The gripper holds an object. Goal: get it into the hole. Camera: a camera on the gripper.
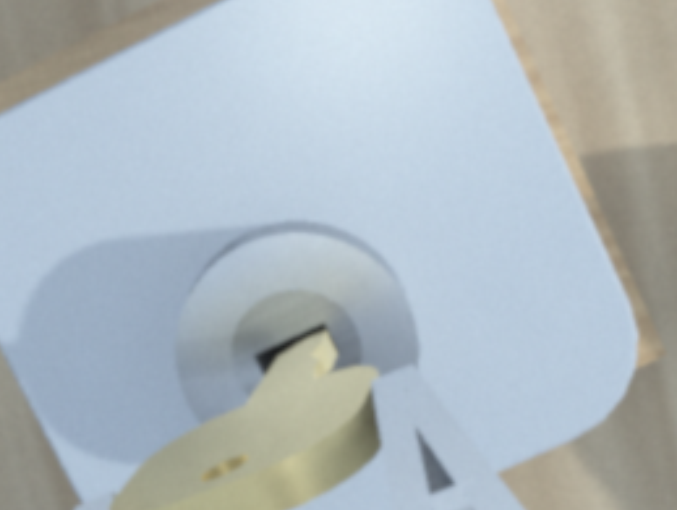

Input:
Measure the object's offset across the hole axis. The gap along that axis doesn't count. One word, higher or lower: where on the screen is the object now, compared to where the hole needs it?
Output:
higher

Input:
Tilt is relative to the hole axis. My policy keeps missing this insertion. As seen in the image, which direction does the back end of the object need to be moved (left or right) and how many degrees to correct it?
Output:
Right, 10.1 degrees

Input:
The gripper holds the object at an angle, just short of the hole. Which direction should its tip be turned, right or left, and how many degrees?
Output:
Left, 10.1 degrees

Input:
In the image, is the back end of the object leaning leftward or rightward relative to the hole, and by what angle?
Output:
Leftward, 10.1°

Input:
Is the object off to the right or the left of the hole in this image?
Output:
The right

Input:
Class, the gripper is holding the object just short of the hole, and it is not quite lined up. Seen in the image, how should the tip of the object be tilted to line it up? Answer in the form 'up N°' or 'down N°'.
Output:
down 4.9°

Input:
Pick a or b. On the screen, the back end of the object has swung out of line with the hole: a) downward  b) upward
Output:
a

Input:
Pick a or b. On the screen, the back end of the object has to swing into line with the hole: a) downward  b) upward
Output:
b
